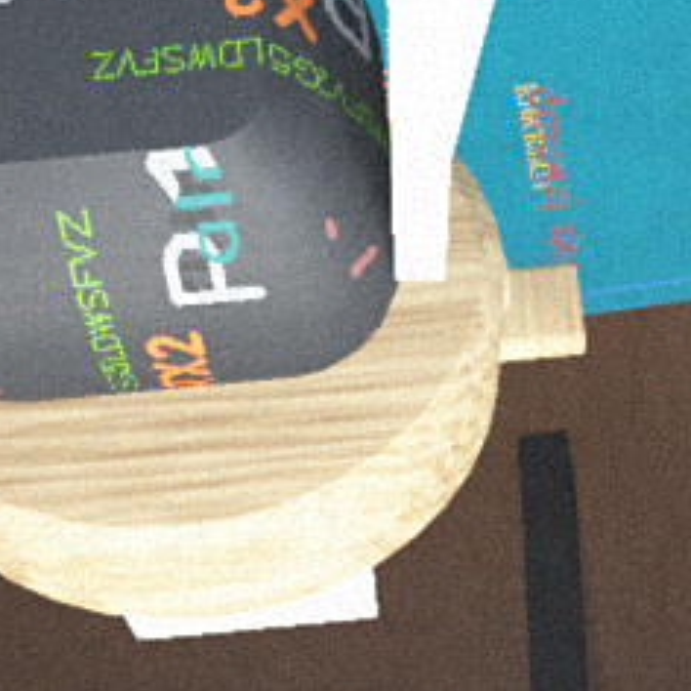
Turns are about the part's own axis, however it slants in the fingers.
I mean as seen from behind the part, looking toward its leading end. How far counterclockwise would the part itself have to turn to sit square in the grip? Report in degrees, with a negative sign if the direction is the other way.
-5
